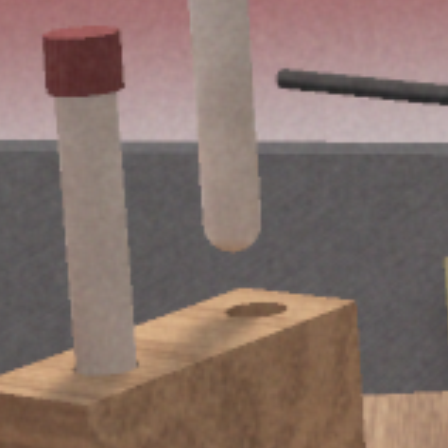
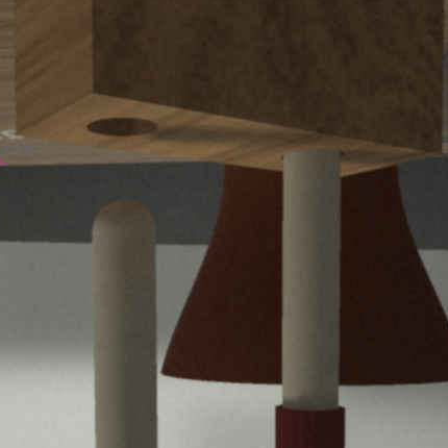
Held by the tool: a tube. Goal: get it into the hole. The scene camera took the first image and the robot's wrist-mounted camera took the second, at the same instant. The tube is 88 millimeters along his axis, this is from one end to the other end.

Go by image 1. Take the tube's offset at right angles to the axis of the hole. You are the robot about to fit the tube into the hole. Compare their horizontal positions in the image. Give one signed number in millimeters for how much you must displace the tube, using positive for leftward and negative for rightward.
-2.8 mm

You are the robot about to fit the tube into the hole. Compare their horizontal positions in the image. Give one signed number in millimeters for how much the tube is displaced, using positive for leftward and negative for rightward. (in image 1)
+2.8 mm

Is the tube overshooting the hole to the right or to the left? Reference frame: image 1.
left
